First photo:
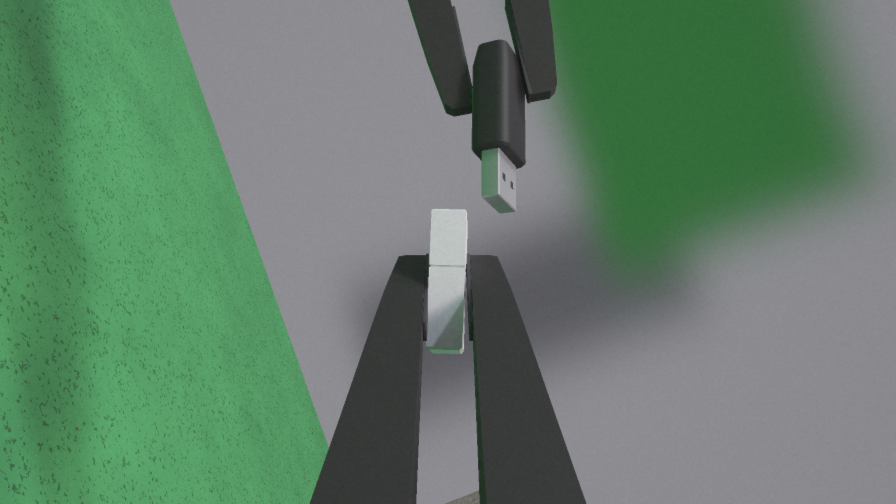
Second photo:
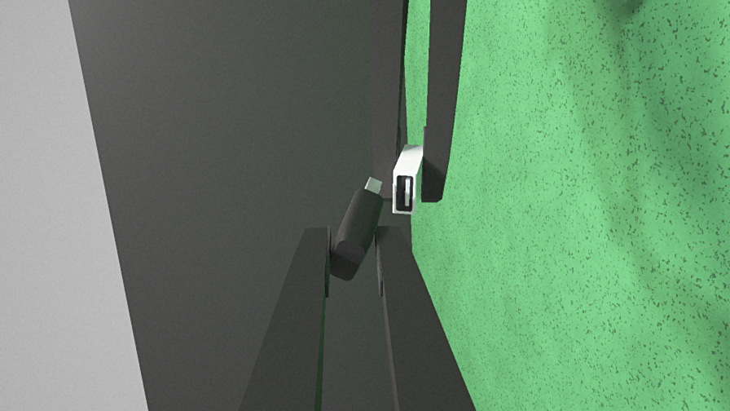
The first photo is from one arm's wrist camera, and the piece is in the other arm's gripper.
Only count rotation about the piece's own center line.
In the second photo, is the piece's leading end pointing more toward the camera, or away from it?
Away
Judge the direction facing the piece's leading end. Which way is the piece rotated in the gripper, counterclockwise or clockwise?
Counterclockwise
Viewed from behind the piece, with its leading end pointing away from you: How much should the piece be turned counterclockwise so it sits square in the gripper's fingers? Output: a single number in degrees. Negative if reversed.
22
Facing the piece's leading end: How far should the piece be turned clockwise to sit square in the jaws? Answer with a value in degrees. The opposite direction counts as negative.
22
